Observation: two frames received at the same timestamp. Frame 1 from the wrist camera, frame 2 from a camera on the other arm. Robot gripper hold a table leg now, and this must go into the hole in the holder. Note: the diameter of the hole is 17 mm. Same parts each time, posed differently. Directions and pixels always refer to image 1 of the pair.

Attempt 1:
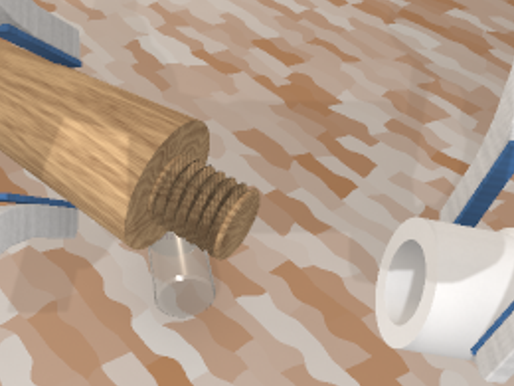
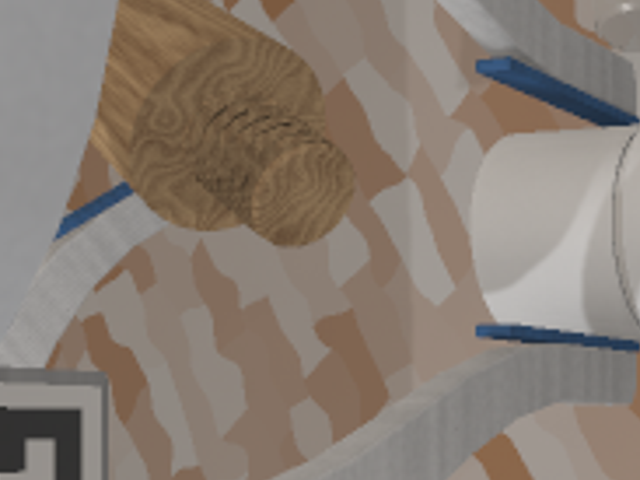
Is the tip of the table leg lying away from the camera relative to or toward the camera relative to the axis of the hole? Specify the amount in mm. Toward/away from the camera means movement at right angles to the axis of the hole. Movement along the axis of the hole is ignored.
4 mm away
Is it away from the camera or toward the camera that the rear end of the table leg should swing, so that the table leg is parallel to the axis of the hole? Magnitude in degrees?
29° toward
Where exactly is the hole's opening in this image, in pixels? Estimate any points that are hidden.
[404, 282]
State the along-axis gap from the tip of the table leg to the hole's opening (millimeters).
33

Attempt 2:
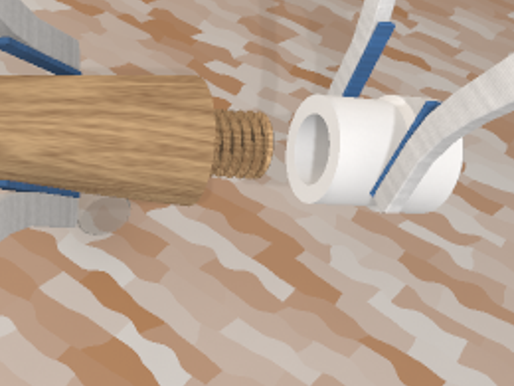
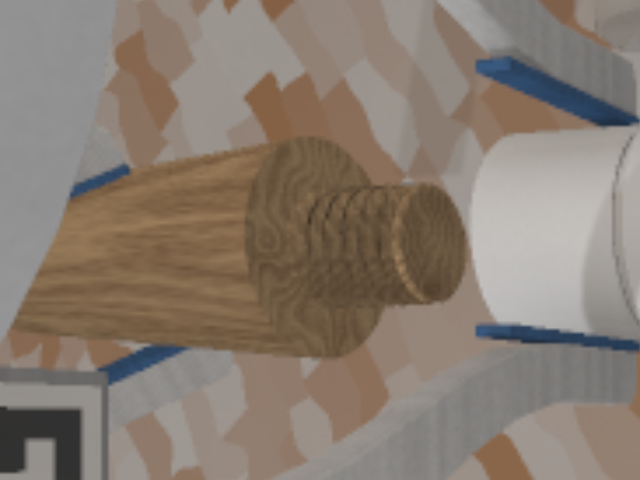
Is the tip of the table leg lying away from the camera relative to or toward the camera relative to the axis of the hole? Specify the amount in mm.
0 mm
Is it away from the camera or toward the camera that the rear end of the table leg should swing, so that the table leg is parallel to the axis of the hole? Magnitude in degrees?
0°
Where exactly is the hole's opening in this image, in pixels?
[311, 149]
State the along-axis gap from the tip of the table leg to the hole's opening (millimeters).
14

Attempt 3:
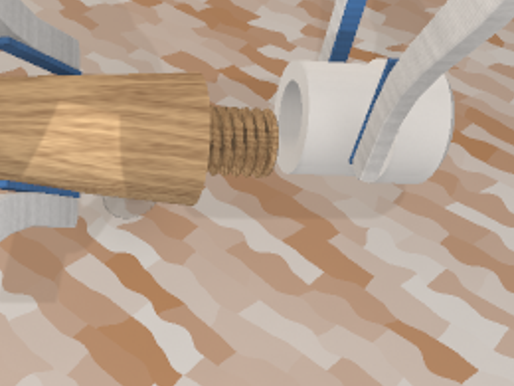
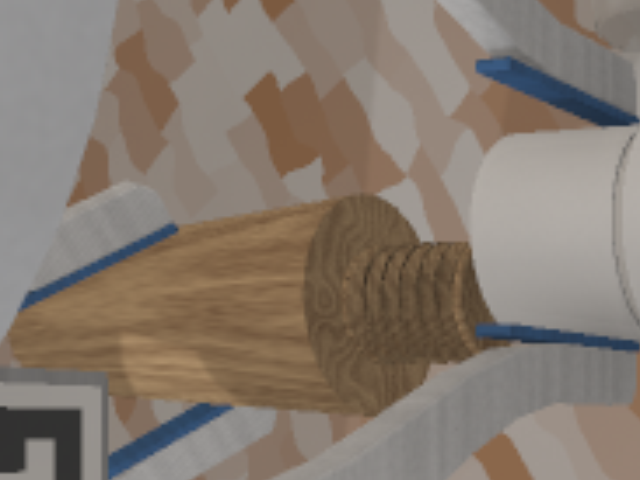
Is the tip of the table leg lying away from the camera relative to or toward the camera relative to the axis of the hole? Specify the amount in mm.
4 mm toward
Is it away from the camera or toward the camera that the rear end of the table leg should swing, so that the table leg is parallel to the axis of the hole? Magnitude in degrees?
2° away
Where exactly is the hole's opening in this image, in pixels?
[289, 117]
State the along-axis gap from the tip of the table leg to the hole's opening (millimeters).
6
